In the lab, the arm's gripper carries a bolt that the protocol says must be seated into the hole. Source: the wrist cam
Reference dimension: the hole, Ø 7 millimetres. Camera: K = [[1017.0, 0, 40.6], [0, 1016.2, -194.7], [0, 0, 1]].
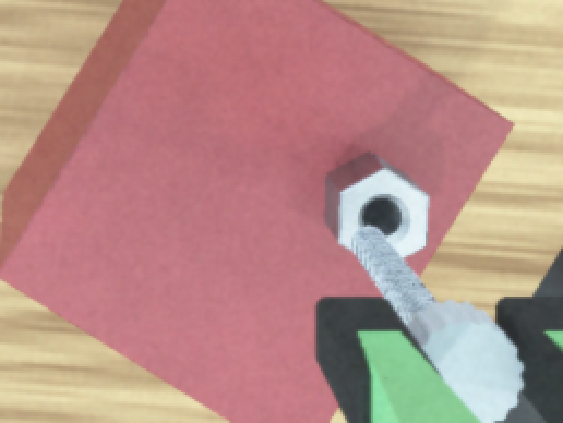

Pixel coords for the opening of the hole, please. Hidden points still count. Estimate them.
[384, 220]
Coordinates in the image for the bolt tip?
[367, 242]
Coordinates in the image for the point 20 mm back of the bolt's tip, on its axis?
[411, 300]
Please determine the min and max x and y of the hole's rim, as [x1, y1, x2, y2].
[364, 200, 404, 239]
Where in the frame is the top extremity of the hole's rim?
[384, 200]
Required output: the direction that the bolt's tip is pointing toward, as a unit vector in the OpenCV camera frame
[0.00, 0.00, 1.00]
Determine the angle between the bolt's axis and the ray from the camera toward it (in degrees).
28.2
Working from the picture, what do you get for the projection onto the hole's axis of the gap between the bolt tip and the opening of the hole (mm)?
8
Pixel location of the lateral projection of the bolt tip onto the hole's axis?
[400, 239]
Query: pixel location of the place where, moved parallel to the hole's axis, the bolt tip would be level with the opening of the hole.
[353, 222]
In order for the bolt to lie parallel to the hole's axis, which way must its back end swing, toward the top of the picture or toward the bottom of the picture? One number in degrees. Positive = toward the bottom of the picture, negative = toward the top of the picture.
0.0
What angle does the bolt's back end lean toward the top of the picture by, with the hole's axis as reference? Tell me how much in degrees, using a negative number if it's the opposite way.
0.0
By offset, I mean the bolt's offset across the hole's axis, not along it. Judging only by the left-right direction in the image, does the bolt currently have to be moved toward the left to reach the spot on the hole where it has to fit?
No
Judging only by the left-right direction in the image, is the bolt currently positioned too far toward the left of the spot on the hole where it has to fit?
Yes
